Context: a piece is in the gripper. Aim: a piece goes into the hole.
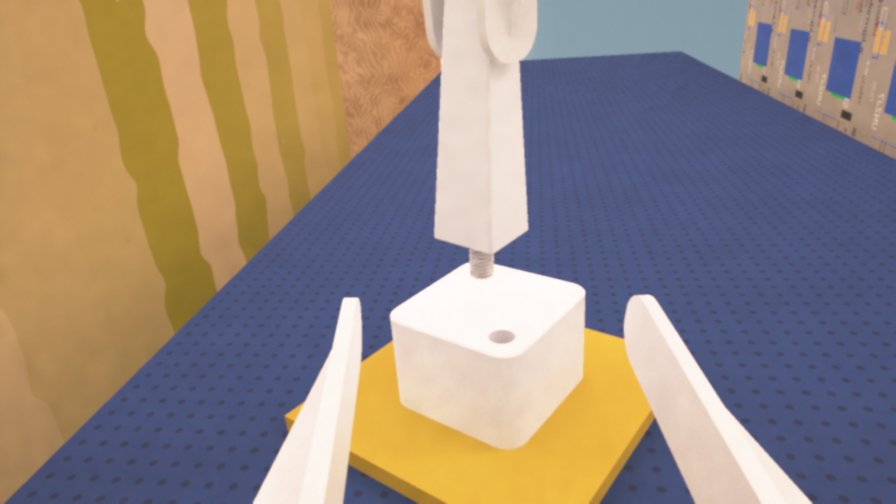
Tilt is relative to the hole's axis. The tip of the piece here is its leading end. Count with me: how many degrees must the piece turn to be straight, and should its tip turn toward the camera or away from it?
3 degrees, toward the camera.

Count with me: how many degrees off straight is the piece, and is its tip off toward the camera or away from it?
3 degrees, away from the camera.

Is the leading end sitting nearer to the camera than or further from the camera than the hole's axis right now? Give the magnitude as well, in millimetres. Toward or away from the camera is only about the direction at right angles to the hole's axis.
4.2 mm further

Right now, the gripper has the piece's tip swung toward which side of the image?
Left

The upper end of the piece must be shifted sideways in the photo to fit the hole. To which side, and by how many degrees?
Left, 2°
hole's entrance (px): x=501, y=336
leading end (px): x=481, y=274
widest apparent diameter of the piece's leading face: 24 px
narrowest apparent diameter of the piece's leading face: 11 px
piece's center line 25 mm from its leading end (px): x=481, y=216
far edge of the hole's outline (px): x=501, y=329
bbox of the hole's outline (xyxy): [487, 329, 515, 344]
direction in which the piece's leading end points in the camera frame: [0.04, 0.89, 0.45]
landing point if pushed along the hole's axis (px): x=484, y=331
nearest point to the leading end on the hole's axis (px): x=499, y=278
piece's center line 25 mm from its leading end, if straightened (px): x=478, y=215
